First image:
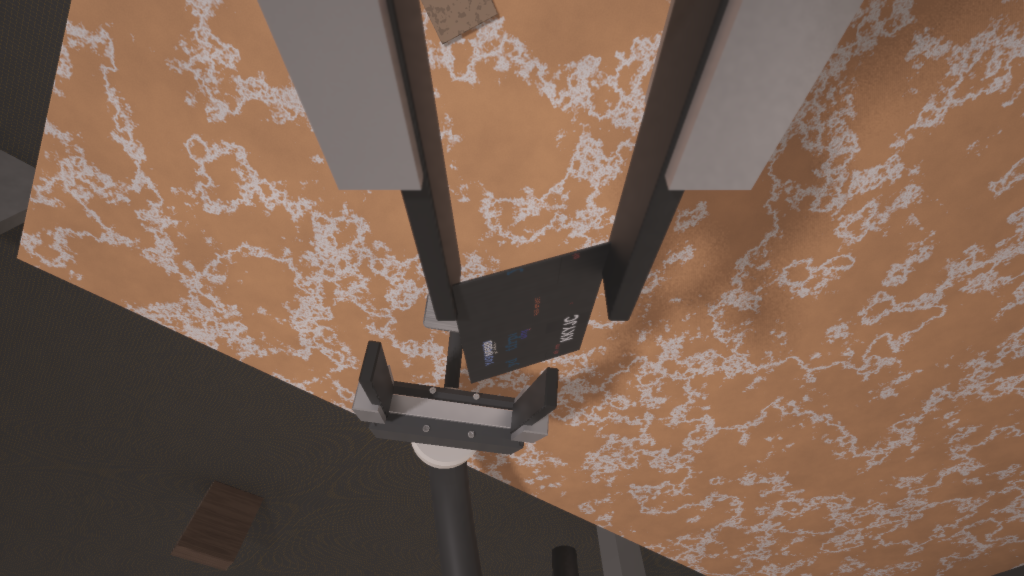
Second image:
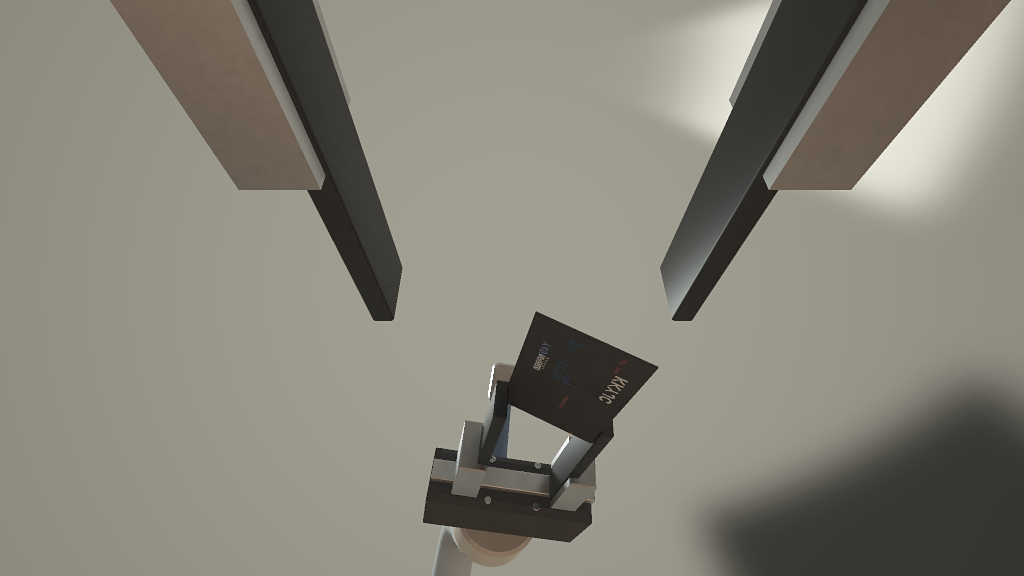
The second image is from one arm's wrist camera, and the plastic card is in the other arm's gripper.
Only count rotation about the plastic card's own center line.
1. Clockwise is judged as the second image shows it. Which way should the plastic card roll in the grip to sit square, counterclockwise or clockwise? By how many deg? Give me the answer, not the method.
counterclockwise, 18.1°
